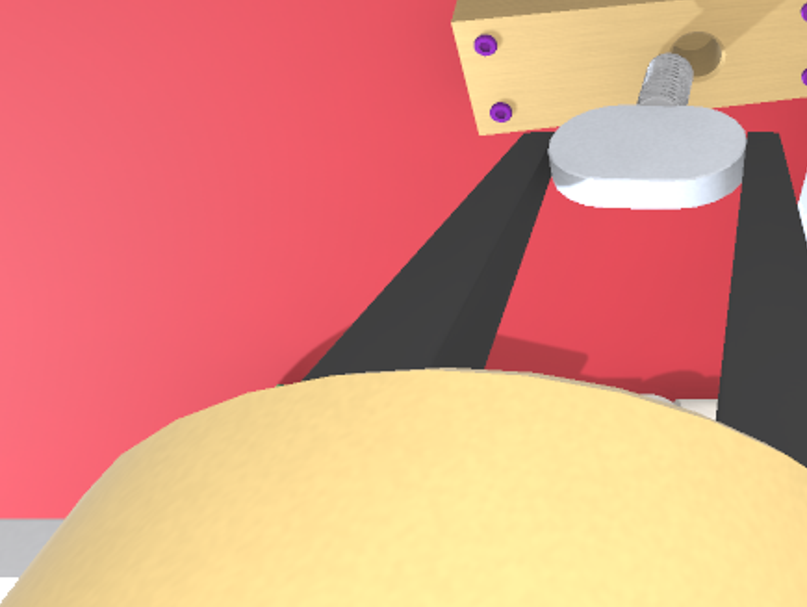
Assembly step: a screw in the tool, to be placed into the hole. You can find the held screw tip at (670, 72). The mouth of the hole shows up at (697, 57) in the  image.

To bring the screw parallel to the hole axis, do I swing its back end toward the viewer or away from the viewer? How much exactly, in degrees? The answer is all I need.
3° away
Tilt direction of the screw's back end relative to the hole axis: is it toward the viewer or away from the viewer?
Toward
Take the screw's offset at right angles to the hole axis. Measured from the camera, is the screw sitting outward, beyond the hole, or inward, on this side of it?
Outward
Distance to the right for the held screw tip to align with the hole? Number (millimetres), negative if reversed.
6.1
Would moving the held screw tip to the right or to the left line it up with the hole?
Right
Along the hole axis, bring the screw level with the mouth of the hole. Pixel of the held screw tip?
(669, 65)
